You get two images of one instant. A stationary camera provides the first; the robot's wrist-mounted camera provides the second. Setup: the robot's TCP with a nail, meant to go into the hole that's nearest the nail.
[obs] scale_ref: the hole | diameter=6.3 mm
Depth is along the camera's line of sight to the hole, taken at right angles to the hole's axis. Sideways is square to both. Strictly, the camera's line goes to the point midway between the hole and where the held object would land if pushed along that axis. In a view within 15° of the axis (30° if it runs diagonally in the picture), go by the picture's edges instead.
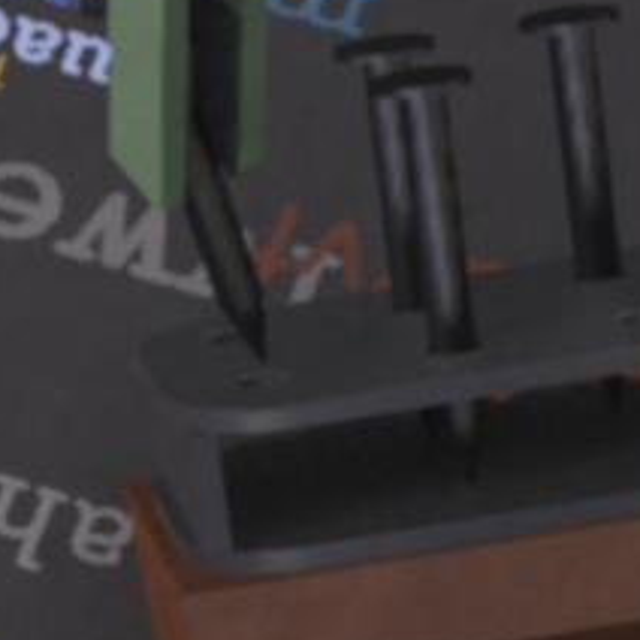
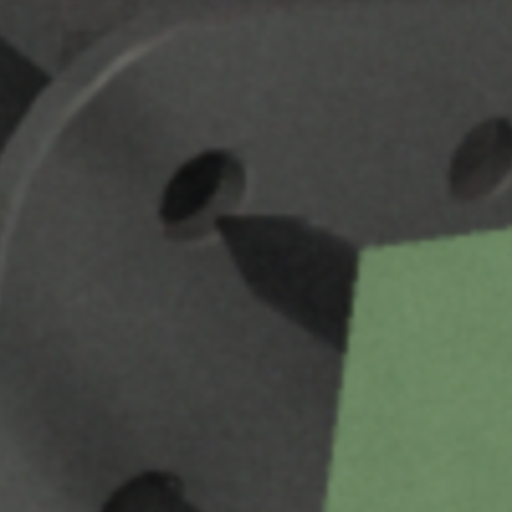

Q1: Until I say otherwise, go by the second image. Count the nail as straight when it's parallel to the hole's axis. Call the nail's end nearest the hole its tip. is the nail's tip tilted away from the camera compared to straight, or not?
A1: yes
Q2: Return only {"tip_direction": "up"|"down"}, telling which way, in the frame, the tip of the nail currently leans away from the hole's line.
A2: {"tip_direction": "down"}
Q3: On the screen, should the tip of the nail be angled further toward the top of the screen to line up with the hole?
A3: Yes
